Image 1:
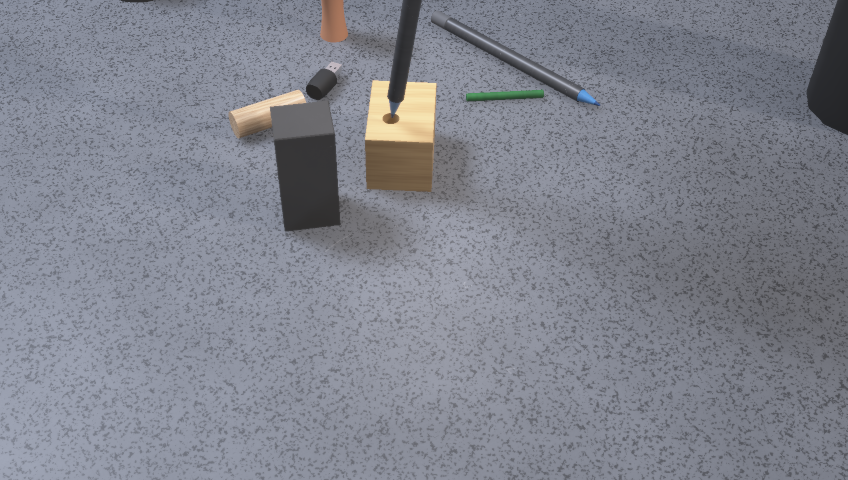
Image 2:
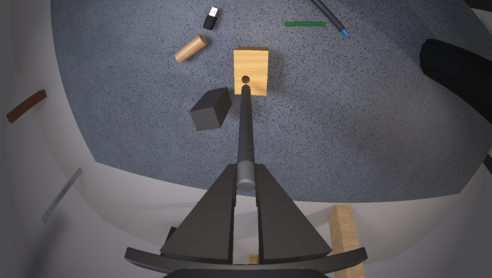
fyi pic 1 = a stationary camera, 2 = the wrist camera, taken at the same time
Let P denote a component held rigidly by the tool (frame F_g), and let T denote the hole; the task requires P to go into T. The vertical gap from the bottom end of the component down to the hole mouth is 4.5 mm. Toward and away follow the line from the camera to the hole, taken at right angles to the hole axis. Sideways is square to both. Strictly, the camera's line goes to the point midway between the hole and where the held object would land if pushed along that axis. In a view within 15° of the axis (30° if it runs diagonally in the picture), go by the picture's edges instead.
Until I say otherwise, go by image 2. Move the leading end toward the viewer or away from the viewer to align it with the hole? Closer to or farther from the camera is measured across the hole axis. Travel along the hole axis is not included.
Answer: Toward

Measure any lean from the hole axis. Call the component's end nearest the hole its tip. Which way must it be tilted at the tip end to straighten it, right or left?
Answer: right

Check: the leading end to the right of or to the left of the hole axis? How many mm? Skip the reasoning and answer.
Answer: Right, 2.8 mm
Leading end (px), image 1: x=392, y=117
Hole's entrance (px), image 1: x=390, y=118
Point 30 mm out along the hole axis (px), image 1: x=390, y=78
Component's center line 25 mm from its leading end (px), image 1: x=397, y=84
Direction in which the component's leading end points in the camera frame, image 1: [-0.15, 0.67, 0.73]
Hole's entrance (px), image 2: x=245, y=79
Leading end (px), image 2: x=245, y=84
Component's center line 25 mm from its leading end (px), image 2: x=245, y=91
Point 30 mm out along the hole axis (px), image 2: x=241, y=87
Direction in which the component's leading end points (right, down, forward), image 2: [0.00, -0.60, 0.80]
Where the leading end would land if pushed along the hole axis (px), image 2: x=246, y=83
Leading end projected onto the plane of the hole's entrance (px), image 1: x=392, y=123
